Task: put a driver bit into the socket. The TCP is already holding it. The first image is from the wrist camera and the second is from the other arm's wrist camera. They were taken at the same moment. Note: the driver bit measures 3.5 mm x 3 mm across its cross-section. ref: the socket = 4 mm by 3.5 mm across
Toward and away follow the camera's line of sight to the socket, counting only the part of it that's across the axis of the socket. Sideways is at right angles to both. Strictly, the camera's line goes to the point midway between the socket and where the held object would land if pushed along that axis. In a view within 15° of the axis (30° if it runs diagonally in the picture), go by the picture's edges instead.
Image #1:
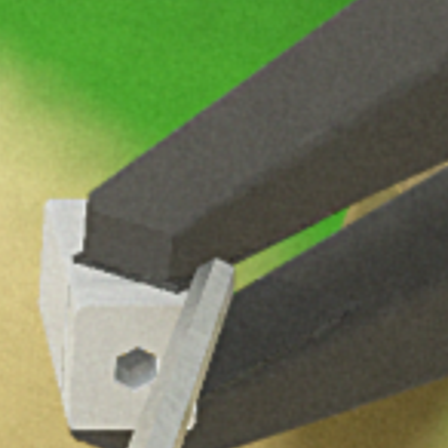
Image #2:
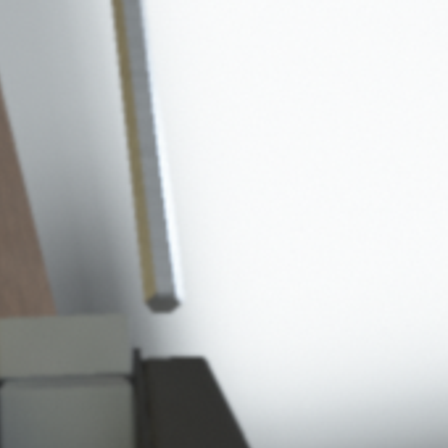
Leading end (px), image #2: (164, 304)
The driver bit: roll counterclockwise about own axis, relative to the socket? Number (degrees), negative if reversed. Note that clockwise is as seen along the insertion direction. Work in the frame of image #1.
+8
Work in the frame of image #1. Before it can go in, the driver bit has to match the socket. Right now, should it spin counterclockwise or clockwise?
clockwise
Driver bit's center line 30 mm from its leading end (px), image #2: (134, 47)
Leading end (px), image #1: (216, 276)
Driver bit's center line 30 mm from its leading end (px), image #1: (157, 440)
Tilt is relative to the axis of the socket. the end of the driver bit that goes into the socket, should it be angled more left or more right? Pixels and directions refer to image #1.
left
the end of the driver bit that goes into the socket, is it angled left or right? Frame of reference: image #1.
right
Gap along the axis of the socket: 1 mm
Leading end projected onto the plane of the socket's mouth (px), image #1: (215, 274)
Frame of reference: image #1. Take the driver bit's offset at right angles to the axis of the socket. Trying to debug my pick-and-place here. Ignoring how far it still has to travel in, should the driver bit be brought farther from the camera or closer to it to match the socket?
Farther
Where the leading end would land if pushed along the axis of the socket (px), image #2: (164, 311)
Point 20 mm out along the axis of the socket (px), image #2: (54, 125)
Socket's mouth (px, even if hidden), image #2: (63, 333)
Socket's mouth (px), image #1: (136, 369)
